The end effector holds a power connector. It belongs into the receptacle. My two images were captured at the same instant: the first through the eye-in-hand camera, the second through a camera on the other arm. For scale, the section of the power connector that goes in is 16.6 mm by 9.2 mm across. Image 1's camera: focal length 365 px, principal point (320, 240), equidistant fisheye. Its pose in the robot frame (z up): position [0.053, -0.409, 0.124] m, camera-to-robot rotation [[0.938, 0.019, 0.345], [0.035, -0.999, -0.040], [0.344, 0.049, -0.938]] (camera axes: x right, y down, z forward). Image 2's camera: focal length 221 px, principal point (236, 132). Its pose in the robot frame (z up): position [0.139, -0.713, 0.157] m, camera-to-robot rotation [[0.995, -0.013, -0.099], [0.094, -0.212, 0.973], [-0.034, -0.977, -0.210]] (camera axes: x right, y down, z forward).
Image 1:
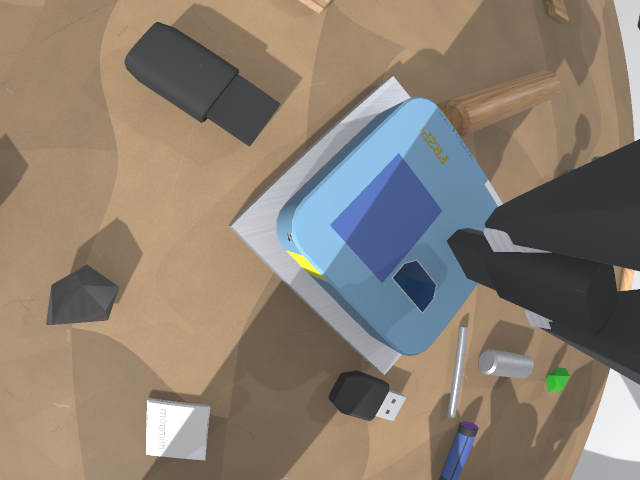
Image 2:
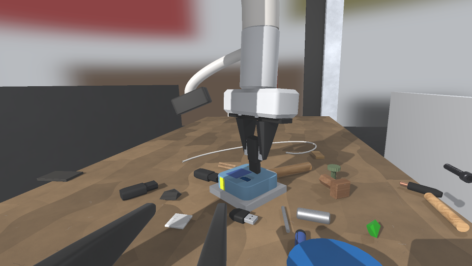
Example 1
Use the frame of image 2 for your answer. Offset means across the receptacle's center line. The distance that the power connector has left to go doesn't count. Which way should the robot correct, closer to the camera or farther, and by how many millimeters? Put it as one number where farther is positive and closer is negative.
-10.9 mm

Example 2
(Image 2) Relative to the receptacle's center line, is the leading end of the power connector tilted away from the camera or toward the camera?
Away

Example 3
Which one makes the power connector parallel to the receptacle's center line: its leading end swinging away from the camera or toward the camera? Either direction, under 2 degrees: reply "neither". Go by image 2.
Toward

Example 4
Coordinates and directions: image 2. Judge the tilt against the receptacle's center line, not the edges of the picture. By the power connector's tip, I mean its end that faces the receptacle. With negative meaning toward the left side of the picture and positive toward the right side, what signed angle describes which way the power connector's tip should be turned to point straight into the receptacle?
-2°

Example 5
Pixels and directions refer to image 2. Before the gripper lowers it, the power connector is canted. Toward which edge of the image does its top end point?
Left

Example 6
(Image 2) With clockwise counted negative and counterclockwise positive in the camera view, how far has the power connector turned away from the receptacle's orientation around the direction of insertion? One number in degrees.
-4°
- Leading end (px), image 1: (466, 250)
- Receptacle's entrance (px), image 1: (417, 284)
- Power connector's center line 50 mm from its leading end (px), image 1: (598, 295)
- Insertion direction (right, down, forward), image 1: [-0.34, -0.05, 0.94]
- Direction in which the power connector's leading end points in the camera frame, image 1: [-0.31, -0.18, 0.93]
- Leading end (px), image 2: (255, 171)
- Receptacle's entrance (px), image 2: (245, 178)
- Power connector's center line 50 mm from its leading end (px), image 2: (253, 138)
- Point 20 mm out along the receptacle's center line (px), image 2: (245, 165)
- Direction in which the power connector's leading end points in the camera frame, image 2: [0.08, 0.94, 0.33]
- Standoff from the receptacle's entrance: 0.0070 m
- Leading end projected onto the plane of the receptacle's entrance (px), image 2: (255, 175)
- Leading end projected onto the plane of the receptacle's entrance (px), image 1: (452, 249)
